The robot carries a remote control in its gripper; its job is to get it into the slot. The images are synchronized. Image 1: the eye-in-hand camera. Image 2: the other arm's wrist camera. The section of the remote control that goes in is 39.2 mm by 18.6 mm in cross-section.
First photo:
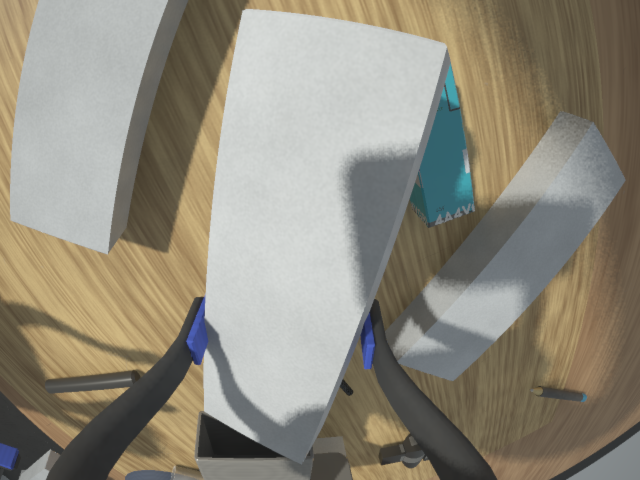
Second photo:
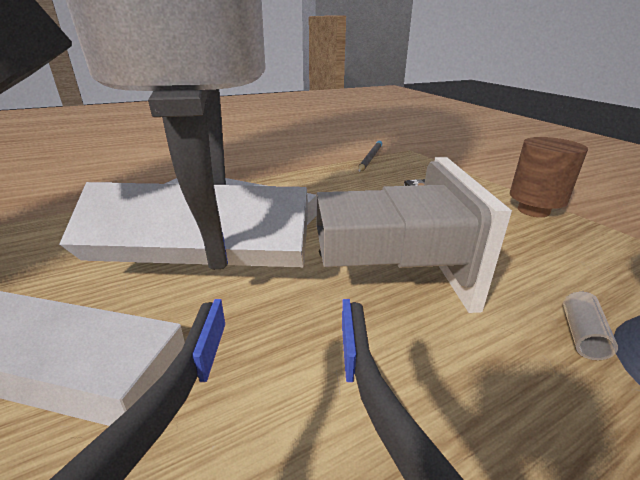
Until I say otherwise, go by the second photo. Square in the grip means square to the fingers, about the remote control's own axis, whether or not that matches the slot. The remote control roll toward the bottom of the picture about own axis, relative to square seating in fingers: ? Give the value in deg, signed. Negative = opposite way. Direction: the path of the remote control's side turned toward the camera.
23
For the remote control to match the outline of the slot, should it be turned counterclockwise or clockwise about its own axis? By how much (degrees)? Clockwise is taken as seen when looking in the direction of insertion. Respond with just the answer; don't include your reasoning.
31° counterclockwise
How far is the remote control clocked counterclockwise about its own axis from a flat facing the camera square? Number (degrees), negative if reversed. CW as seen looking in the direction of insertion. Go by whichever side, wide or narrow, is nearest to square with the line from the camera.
31
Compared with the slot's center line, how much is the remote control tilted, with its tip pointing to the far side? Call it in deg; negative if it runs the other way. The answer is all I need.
-7
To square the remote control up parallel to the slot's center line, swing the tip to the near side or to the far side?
Far side
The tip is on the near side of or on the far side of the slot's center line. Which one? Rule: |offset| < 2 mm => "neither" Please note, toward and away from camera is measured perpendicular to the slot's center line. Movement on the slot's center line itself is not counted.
Far side
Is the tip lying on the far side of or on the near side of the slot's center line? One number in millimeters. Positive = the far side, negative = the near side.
4.4
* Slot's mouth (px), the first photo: (253, 435)
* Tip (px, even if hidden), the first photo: (263, 421)
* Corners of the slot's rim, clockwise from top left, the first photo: (201, 412), (304, 412), (310, 455), (197, 457)
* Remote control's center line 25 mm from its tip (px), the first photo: (272, 379)
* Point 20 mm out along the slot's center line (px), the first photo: (249, 405)
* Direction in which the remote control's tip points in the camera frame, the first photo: [-0.22, 0.87, 0.45]
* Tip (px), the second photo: (305, 226)
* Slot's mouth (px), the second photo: (319, 227)
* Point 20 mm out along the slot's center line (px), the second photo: (281, 228)
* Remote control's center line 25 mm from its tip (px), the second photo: (259, 225)
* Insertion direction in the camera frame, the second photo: [1.00, -0.04, 0.08]
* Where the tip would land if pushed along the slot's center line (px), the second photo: (319, 226)
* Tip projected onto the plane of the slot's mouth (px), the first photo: (264, 431)
